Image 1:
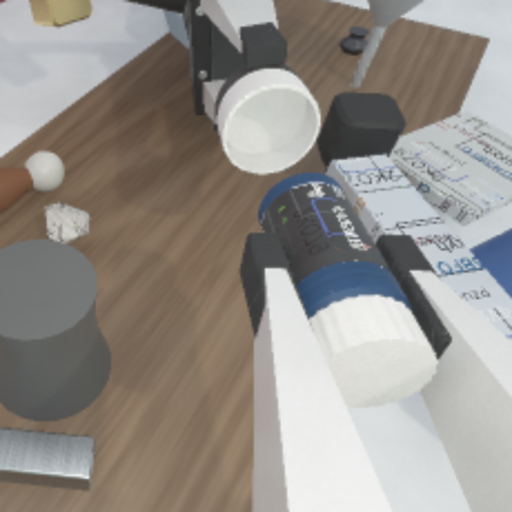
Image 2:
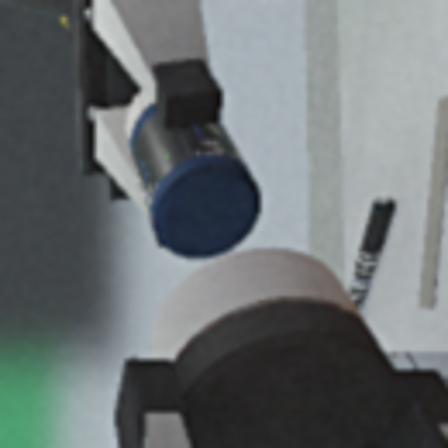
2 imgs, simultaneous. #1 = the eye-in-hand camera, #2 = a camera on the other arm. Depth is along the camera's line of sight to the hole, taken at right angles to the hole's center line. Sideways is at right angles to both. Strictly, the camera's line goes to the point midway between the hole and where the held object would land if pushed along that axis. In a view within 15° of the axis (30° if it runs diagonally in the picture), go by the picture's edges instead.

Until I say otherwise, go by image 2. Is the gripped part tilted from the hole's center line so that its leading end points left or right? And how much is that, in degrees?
Left, 0.1 degrees

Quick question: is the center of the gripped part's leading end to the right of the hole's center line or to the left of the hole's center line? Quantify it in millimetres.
Right, 2.0 mm

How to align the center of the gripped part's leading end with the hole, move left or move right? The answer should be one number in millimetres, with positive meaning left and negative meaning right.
2.0
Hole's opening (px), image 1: (270, 132)
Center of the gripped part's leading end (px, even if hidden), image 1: (299, 205)
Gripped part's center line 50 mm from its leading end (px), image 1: (351, 325)
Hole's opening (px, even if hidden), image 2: (245, 330)
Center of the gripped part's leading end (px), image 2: (209, 217)
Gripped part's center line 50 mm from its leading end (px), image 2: (174, 137)
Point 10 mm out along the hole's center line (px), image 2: (234, 302)
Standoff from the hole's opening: 46.3 mm
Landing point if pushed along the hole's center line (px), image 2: (258, 329)
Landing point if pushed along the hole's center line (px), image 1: (269, 137)
